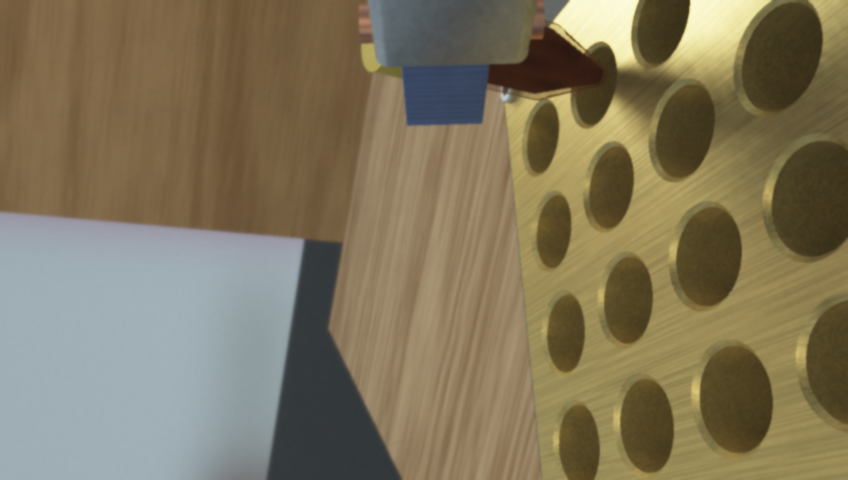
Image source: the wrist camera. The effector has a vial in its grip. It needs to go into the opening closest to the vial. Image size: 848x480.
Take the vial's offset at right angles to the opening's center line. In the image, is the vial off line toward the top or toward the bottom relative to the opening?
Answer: Toward the top

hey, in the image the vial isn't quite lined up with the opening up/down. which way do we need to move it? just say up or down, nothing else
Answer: down

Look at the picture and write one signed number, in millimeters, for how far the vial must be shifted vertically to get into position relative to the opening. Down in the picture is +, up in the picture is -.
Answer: +2.1 mm

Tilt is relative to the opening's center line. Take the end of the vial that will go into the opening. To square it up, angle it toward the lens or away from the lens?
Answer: Toward the lens

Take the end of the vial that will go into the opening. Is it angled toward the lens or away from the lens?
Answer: Away from the lens

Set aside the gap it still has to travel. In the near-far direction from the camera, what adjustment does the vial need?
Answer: Move it farther from the camera.

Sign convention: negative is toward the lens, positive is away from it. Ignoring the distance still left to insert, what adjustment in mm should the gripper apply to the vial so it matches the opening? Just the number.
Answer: 3.4

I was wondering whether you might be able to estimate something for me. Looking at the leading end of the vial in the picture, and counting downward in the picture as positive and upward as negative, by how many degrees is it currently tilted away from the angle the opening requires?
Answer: +3°
